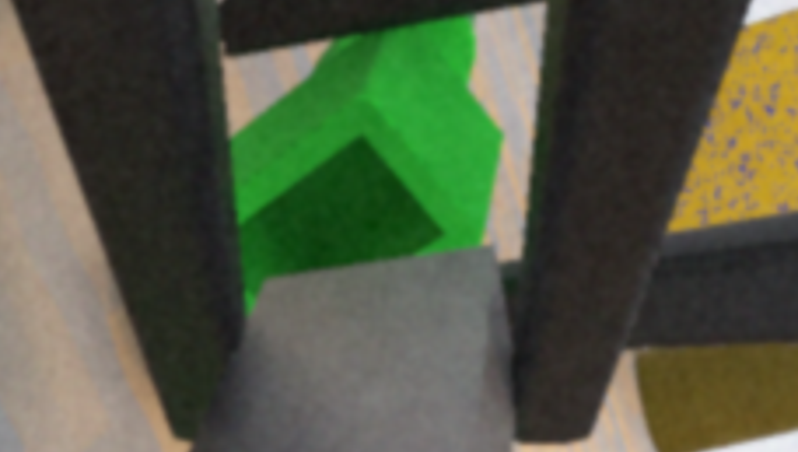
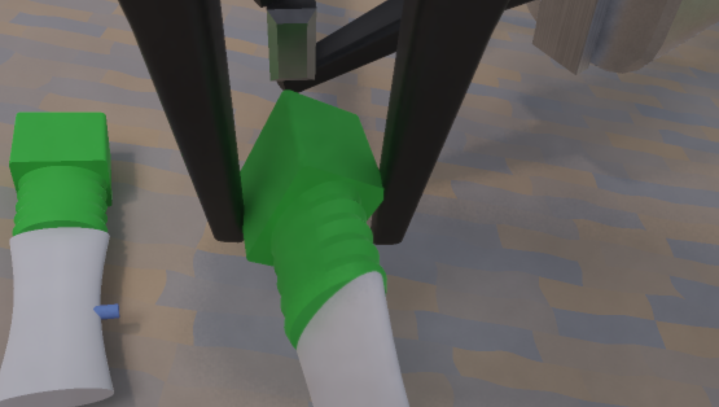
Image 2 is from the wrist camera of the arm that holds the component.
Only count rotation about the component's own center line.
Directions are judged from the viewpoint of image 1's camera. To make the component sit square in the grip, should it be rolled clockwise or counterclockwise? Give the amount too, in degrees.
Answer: clockwise, 27°
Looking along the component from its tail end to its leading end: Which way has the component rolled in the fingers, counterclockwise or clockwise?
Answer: clockwise
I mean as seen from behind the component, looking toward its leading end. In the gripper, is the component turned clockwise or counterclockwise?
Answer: clockwise
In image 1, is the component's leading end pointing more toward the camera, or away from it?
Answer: toward
